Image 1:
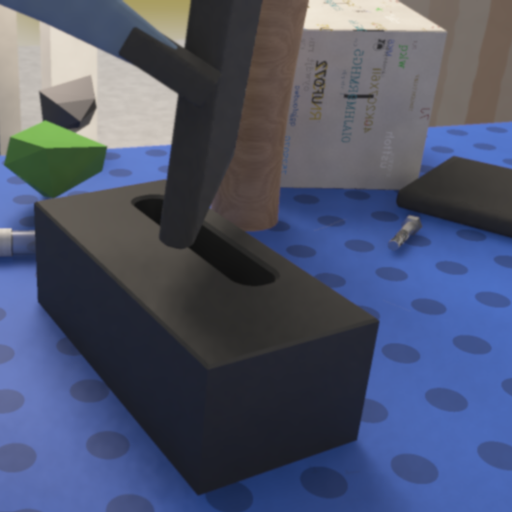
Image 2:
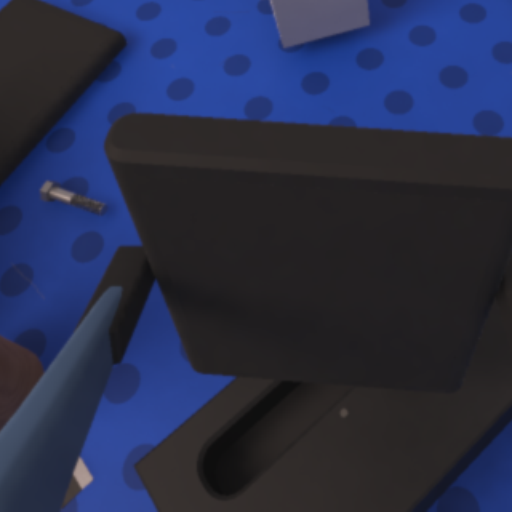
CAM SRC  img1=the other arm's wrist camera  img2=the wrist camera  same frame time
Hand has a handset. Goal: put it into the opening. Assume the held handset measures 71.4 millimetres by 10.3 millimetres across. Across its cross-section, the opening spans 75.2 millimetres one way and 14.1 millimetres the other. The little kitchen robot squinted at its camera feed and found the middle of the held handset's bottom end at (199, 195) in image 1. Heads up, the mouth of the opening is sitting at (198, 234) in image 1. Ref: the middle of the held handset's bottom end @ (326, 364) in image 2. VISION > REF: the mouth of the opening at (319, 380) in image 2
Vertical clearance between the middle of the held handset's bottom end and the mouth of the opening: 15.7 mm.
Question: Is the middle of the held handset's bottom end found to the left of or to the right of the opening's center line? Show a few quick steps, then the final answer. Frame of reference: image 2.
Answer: Leading end at (326, 364), opening at (319, 380)
Gap along the axis ≈ 15.7 mm
Pushed straight in, it lands at (332, 379)
Its miss has a component of 13.5 px to the right
Scale that way ≈ 3.54 px/mm
Offset = 13.5 / 3.54 = 3.8 mm
Answer: right
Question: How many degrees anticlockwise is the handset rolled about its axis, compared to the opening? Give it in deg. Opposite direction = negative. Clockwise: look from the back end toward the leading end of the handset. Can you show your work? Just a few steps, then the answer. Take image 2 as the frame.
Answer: Across its leading end, its midline runs from (197, 354) to (456, 375)
Matched to the opening, that would run from (214, 458) to (420, 286)
So it's rolled about 44° clockwise
Answer: -44
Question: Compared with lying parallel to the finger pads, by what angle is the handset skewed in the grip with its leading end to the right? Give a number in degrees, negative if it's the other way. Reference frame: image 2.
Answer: 0
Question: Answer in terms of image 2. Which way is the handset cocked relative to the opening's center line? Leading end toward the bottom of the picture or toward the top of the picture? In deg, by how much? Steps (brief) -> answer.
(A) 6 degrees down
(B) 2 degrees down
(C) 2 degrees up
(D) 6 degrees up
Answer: Leading end at (326, 364)
50 mm back along its center line: (324, 276)
If it were straight, that would be at (298, 300)
The difference has a component of 23.7 px toward the top of the picture
At about 4.79 px/mm, that's 23.7 / 4.79 = 4.9 mm
Its back end leans asin(4.9 / 50) = 6° that way, so its leading end points toward the bottom of the picture
Answer: A
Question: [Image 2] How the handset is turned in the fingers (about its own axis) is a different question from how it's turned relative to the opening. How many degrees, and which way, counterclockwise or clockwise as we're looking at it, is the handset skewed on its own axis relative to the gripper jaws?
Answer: 3 degrees clockwise
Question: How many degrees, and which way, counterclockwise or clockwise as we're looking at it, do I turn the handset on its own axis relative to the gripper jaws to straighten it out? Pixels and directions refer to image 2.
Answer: 3 degrees counterclockwise
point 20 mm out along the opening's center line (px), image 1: (202, 178)
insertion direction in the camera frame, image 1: [0.00, 0.88, 0.47]
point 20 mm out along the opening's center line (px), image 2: (309, 360)
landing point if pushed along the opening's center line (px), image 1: (196, 239)
